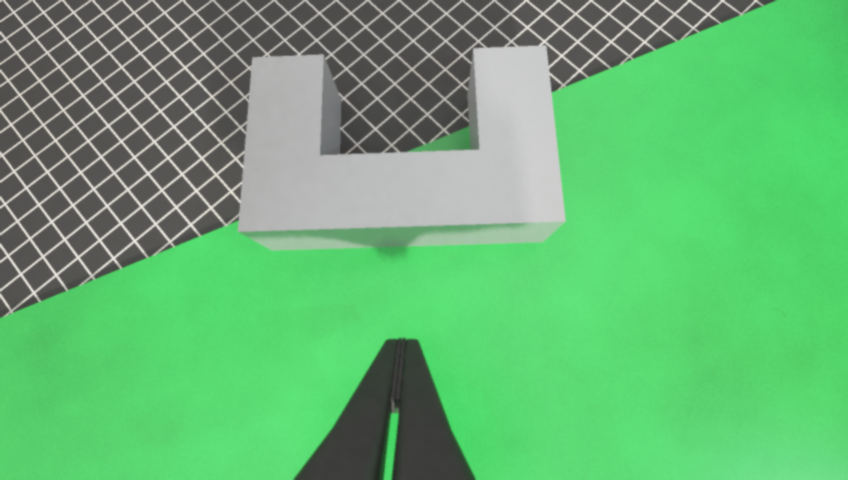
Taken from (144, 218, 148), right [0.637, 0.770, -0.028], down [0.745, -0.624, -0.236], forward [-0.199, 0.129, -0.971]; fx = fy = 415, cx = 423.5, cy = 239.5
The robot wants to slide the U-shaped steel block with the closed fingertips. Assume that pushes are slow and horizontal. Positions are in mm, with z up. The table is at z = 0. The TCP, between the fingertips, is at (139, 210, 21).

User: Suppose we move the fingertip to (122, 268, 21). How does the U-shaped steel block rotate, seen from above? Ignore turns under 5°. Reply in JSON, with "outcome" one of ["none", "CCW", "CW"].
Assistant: {"outcome": "CCW"}
